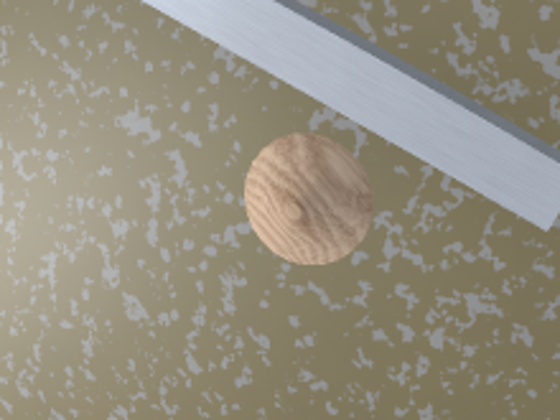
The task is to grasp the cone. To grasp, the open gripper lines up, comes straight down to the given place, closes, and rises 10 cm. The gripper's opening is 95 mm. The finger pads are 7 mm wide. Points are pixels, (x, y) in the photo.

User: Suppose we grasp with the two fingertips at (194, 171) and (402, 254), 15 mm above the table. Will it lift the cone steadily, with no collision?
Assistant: No.
